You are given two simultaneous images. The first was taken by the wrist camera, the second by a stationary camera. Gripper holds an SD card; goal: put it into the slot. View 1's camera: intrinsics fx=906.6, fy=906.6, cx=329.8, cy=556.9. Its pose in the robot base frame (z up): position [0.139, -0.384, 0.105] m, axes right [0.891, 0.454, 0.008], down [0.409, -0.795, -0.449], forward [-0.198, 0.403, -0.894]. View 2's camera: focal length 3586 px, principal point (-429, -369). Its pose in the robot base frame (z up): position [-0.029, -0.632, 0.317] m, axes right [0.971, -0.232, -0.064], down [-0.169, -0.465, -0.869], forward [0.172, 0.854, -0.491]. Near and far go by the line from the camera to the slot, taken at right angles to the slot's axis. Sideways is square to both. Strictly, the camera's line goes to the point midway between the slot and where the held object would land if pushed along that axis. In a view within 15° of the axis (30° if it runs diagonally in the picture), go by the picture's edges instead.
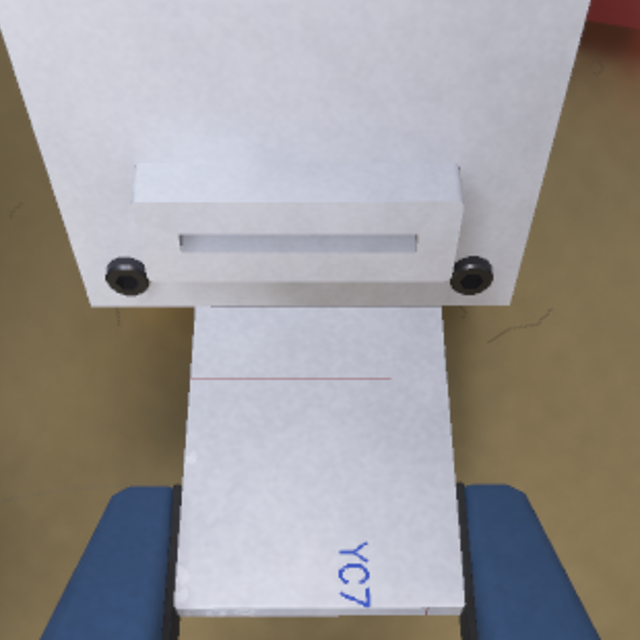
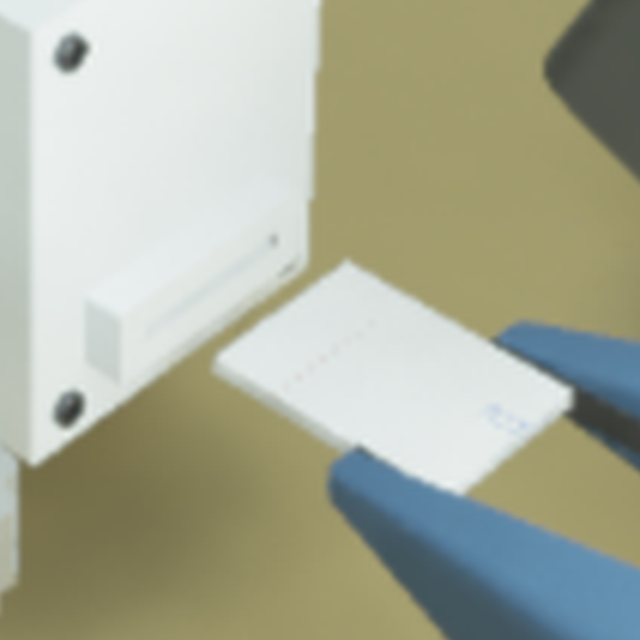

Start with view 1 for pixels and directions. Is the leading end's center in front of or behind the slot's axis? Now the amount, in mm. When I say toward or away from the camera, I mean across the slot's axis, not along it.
0 mm
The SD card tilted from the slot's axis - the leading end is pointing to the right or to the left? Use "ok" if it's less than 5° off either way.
ok
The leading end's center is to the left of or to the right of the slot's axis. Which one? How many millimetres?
Right, 2 mm
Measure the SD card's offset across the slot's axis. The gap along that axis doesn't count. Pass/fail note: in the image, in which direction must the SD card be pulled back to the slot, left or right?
Left
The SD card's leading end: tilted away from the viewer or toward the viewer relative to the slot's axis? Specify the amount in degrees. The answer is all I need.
Toward, 1°
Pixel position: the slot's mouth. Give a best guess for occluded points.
(298, 243)
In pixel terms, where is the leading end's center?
(318, 312)
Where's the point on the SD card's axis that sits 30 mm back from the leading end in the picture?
(319, 590)
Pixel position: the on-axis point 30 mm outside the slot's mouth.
(296, 495)
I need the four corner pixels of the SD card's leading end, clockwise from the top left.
(195, 305), (441, 305), (438, 319), (198, 319)
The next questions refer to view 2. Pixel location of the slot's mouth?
(211, 286)
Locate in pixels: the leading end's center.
(280, 315)
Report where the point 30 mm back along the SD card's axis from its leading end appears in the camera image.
(492, 442)
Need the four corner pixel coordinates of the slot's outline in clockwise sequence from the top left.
(143, 326), (278, 231), (277, 247), (143, 343)
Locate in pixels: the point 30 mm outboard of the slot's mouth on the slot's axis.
(417, 408)
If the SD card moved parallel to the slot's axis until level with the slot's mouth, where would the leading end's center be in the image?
(222, 281)
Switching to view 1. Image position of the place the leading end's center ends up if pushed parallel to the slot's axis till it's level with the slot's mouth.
(318, 247)
